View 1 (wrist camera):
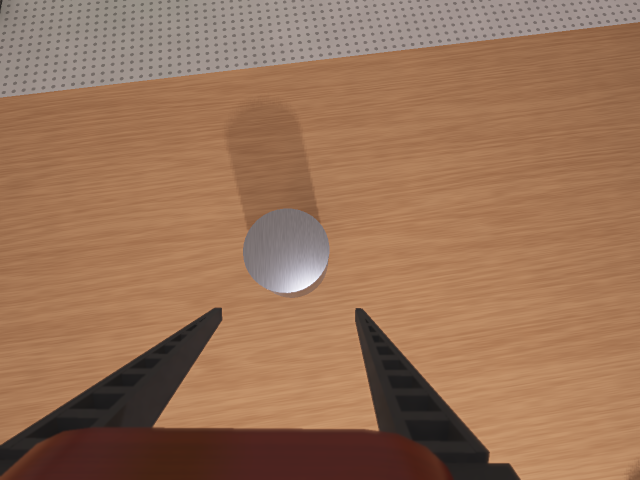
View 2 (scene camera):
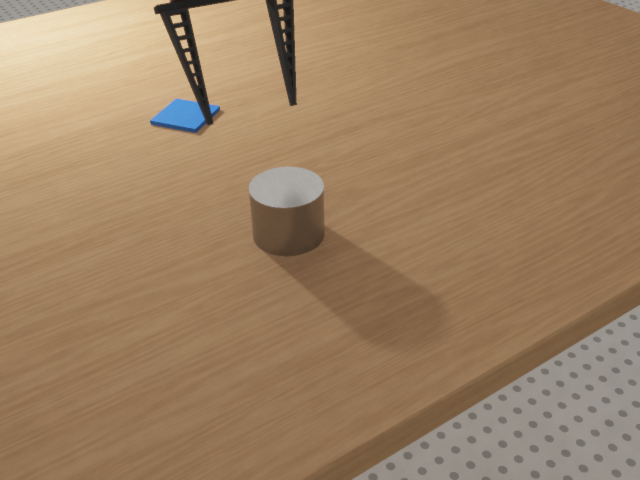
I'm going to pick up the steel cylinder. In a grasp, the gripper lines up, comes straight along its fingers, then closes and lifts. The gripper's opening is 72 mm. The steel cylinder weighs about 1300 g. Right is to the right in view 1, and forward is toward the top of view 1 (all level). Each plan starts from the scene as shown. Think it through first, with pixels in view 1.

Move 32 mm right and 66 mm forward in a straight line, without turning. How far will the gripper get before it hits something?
Path of the gripper's tip: [288, 314] to [345, 200]
Height above the table: 98 mm to 98 mm
Nothing is in the way.
Answer: All the way

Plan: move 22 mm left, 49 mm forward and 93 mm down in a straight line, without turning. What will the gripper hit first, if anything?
Path of the gripper's tip: [288, 314] to [276, 258]
Height above the table: 98 mm to 5 mm
After 71 mm, a finger hits the steel cylinder at [326, 267].
Answer: The steel cylinder

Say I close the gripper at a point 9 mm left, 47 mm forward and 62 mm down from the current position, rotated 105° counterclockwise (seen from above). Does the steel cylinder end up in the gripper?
Open fingertips: [277, 211] and [297, 298]
Their height above the table: 36 mm
Way in: clear.
The fingers overlap it by 17 mm from their tips.
Width at the pads: 63 mm
Once gripped, the pads press on it head-on.
Weight: about 1300 g
Center of mass: [289, 256]
The pads can hold that.
Answer: Yes

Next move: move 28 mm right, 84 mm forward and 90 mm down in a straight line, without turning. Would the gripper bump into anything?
Path of the gripper's tip: [288, 314] to [332, 220]
Height above the table: 98 mm to 8 mm
After 66 mm, a finger hits the steel cylinder at [263, 258].
Answer: Yes

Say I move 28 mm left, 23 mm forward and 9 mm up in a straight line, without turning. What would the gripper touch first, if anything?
Path of the gripper's tip: [288, 314] to [234, 269]
Height above the table: 98 mm to 107 mm
Nothing is in the way.
Answer: Nothing
